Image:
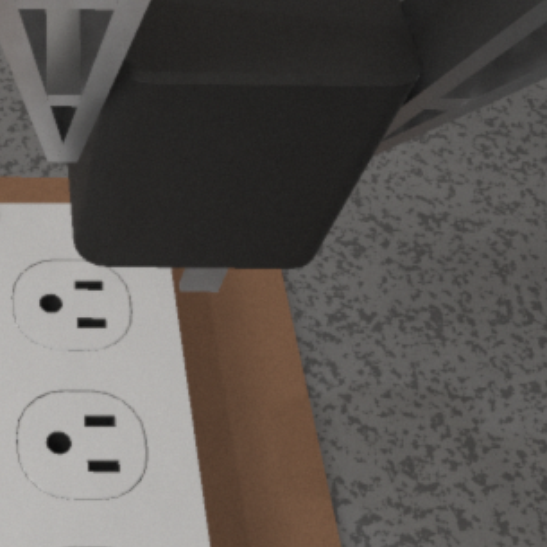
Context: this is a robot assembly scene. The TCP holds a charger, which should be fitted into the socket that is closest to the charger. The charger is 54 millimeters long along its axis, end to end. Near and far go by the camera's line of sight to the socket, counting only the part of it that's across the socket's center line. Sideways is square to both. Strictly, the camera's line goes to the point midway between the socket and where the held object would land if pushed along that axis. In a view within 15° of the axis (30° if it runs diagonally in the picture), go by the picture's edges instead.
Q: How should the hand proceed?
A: Move the charger 4.1 mm left and 5.3 mm farther from the camera. Then slide it straight in.

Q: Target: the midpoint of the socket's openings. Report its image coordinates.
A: (81, 443)

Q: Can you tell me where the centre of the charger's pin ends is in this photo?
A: (163, 258)

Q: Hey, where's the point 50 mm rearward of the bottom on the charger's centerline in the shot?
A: (245, 18)

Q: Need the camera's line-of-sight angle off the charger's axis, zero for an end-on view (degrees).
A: 39 degrees

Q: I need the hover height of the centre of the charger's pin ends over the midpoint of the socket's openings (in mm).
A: 87.4 mm

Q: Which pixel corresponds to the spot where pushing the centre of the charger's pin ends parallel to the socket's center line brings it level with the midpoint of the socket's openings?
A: (91, 466)

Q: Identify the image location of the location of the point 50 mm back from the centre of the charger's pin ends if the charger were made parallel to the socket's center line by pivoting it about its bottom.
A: (245, 18)
